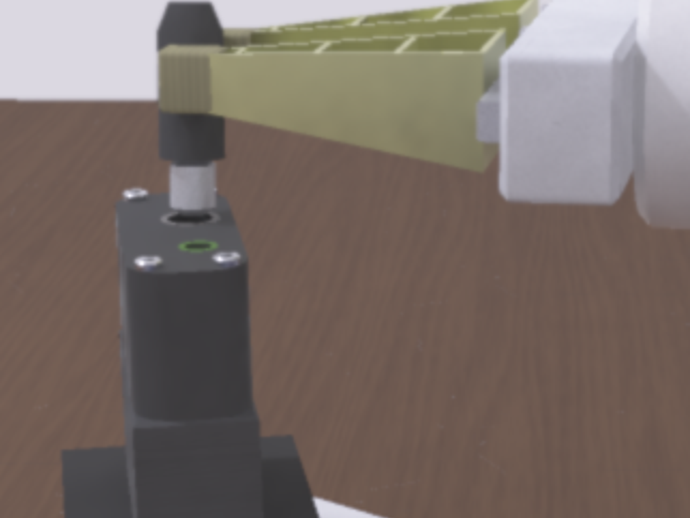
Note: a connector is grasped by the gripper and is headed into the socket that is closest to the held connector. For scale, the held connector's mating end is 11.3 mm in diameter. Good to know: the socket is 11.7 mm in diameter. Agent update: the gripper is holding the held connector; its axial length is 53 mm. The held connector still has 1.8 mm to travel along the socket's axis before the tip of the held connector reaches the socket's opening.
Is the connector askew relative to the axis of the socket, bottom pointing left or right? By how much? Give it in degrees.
Left, 1.5°

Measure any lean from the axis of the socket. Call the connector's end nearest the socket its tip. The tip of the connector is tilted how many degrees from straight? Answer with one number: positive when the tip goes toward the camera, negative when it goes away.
+5.7°

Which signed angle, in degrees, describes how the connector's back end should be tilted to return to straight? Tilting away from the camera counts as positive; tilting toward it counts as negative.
-5.7°

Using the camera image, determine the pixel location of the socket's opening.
[190, 218]

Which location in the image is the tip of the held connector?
[193, 212]

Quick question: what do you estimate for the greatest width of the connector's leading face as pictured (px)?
31 px

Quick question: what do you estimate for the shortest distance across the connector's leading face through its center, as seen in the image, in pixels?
5 px

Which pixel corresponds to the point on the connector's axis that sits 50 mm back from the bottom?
[189, 13]

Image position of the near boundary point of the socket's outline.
[190, 224]

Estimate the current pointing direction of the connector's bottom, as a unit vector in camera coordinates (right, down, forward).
[-0.01, 0.98, 0.22]

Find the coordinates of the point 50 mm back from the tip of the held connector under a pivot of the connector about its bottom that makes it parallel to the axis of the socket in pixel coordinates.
[184, 15]

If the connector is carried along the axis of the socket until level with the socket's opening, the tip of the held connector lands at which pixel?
[193, 219]

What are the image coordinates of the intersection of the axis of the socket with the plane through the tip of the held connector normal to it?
[189, 211]
